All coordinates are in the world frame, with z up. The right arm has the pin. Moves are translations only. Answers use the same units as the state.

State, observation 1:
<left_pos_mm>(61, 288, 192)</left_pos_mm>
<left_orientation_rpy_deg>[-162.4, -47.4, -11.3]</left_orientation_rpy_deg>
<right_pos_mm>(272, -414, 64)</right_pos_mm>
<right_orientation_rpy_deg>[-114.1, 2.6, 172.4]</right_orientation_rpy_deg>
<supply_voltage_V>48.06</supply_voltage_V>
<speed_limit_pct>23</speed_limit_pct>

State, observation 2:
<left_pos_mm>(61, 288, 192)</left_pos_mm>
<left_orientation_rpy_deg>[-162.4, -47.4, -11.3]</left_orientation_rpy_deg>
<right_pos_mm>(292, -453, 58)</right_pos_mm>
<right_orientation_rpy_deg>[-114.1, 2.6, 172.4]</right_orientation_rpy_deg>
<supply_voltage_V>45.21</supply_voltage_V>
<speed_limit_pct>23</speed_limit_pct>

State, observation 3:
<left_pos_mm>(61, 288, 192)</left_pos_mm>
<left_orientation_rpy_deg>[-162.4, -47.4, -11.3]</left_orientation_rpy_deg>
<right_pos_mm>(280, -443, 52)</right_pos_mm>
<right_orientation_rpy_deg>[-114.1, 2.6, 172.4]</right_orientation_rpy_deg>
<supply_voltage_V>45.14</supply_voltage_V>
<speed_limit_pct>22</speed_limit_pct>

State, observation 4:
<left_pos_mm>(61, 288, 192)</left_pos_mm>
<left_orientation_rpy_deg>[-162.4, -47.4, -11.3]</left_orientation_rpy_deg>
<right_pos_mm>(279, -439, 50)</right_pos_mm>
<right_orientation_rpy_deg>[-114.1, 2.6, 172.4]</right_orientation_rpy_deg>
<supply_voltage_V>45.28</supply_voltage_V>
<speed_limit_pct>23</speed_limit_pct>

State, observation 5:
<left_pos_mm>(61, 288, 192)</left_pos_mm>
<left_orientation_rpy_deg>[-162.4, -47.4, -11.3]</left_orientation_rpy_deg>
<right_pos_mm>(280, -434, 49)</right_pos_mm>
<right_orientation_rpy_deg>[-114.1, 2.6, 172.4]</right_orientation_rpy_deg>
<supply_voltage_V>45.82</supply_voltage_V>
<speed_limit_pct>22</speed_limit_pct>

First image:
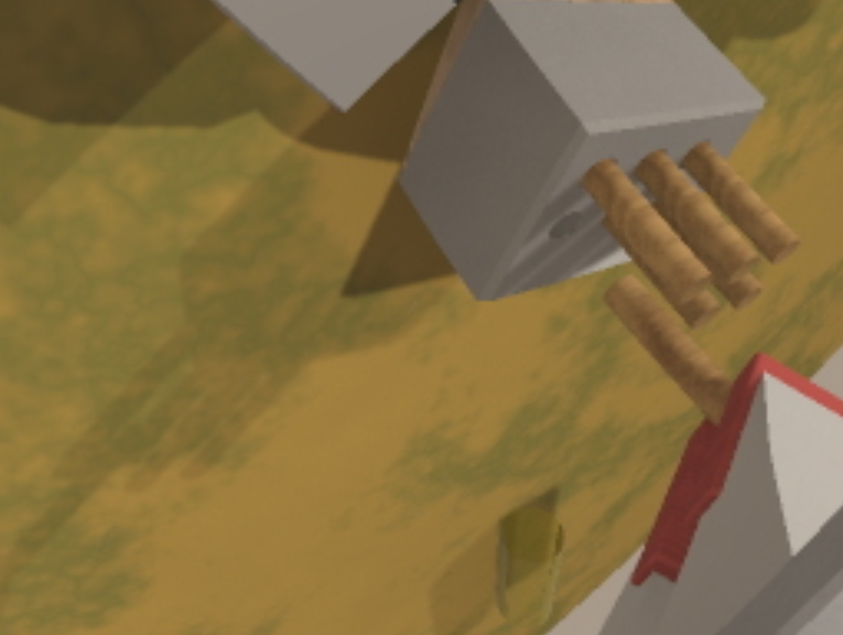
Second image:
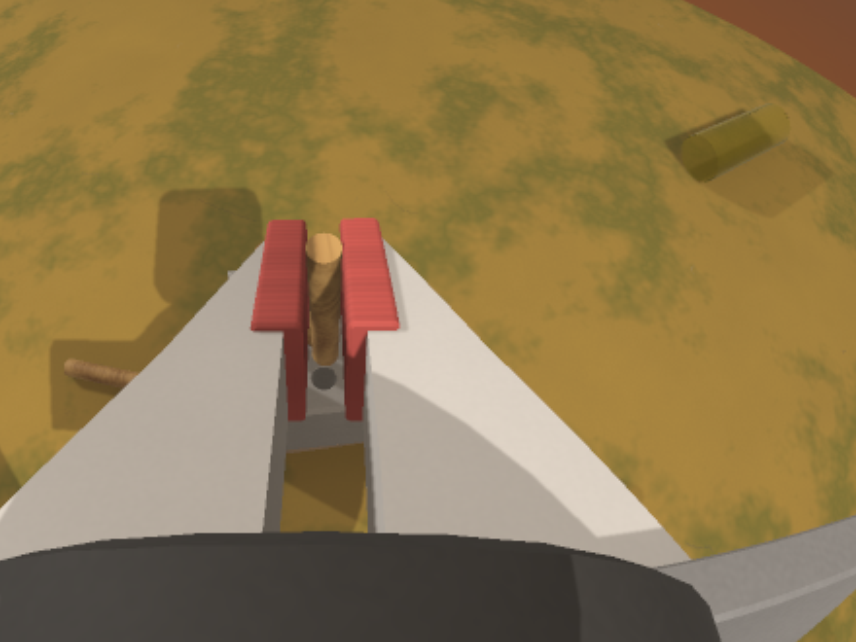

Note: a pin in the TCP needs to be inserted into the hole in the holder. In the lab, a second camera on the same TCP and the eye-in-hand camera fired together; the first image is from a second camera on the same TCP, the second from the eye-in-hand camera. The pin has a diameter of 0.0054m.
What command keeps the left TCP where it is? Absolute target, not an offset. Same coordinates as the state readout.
(61, 288, 192)
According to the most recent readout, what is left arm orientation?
[-162.4, -47.4, -11.3]
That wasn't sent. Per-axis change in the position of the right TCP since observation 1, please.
(8, -20, -15)
